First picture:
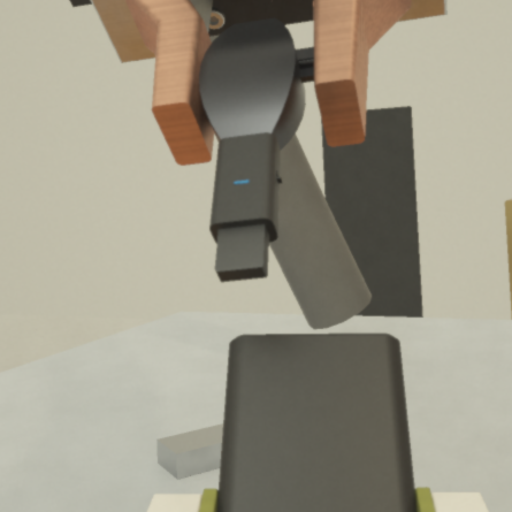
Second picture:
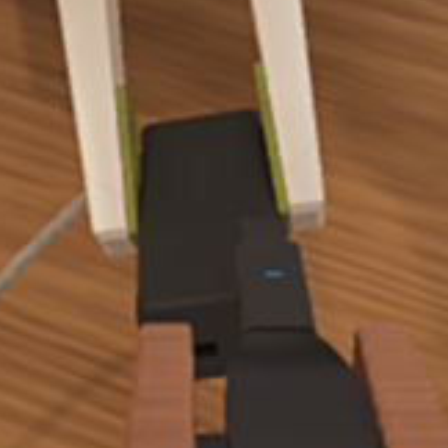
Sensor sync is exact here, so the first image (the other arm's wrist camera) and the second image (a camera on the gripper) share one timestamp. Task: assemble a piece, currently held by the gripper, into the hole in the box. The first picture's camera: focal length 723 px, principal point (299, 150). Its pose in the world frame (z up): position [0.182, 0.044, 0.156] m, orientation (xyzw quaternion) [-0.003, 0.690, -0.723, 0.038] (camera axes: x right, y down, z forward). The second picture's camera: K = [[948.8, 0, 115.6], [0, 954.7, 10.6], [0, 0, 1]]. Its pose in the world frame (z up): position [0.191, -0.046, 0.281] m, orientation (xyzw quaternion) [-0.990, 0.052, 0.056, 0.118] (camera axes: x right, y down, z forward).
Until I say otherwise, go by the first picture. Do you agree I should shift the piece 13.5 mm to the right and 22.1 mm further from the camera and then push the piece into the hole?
No. Roll the piece 9° anticlockwise, as seen from its tail end. Then make that move, and push it straight in.
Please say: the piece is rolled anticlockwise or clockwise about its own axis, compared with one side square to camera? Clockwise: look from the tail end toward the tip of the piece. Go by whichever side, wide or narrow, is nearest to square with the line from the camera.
Clockwise
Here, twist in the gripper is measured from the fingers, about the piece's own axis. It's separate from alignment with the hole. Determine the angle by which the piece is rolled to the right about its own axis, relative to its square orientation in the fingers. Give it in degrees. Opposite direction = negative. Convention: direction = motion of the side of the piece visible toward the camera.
0
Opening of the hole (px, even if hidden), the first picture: (341, 363)
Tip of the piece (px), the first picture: (241, 274)
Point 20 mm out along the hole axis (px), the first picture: (336, 250)
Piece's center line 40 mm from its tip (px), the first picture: (255, 63)
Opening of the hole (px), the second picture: (196, 351)
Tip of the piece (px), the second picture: (262, 225)
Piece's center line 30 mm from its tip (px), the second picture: (290, 403)
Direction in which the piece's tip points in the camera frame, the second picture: [0.04, -0.45, 0.89]
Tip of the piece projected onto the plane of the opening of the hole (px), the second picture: (261, 221)
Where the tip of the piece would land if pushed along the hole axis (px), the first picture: (240, 280)
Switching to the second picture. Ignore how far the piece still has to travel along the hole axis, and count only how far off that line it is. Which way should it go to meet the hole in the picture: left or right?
Left
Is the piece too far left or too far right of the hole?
right
